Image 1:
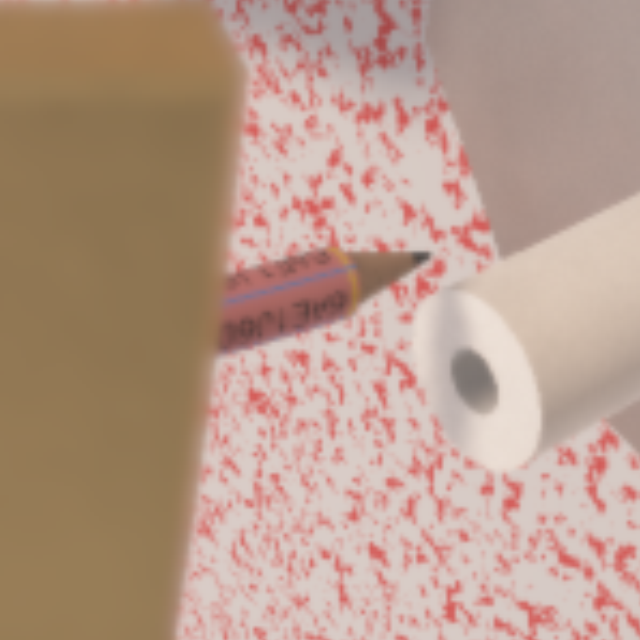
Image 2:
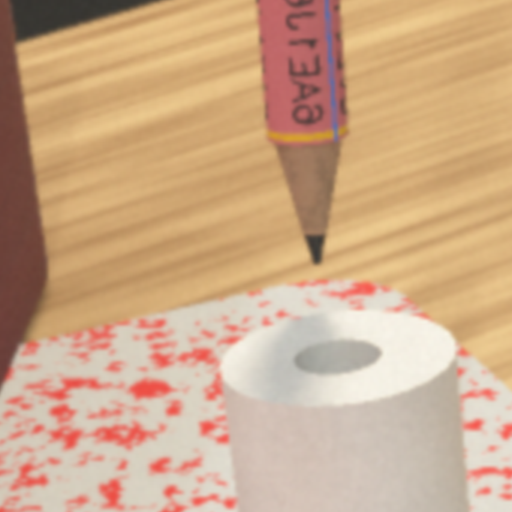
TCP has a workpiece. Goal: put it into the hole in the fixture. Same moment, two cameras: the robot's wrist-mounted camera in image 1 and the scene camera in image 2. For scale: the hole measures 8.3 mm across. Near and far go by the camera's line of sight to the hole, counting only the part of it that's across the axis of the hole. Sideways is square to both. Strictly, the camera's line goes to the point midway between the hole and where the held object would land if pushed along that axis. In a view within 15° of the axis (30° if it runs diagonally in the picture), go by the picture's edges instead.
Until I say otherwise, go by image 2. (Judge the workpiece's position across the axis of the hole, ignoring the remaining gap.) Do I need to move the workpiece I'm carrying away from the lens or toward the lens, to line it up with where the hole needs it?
I need to move it toward the lens.

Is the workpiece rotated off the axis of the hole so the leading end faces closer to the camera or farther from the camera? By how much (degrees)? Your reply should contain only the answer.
Closer, 7.1°

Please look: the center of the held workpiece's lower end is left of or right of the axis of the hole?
Left
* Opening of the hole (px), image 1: [474, 381]
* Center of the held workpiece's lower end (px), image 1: [430, 254]
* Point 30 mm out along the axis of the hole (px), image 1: [248, 488]
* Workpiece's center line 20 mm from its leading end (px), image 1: [278, 299]
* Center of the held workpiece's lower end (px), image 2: [317, 264]
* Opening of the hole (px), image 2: [338, 356]
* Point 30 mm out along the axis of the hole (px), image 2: [305, 47]
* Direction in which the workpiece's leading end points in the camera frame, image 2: [0.06, 0.91, 0.41]
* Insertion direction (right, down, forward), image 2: [0.08, 0.85, 0.52]
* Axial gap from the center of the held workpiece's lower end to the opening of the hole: 3 mm
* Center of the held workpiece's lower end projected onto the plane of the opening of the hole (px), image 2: [320, 292]
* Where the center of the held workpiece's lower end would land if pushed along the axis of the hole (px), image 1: [451, 245]

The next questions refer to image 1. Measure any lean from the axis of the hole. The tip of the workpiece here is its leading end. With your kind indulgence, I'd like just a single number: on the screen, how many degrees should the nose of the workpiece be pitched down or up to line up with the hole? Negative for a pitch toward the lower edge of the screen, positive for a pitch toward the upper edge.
+5.3°

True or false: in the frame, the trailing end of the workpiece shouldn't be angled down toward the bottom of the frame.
False
